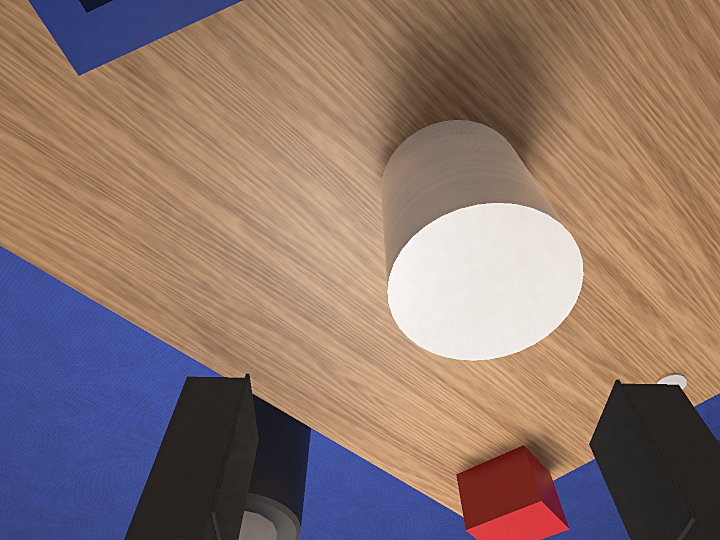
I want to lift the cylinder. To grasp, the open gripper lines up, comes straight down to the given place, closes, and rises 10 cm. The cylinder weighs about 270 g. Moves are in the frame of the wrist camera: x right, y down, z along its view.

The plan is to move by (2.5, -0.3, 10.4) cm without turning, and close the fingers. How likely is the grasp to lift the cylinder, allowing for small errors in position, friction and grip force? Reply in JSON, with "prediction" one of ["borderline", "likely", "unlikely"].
{"prediction": "unlikely"}

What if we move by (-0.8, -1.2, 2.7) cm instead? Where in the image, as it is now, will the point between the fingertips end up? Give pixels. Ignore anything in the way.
(386, 342)

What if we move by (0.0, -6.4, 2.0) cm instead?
(418, 158)

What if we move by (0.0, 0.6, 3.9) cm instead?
(411, 394)

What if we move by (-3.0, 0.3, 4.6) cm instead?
(318, 380)

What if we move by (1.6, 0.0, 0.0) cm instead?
(493, 410)

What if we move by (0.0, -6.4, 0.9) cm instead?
(423, 147)

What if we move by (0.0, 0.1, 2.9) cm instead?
(415, 387)

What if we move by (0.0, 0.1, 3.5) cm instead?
(412, 382)
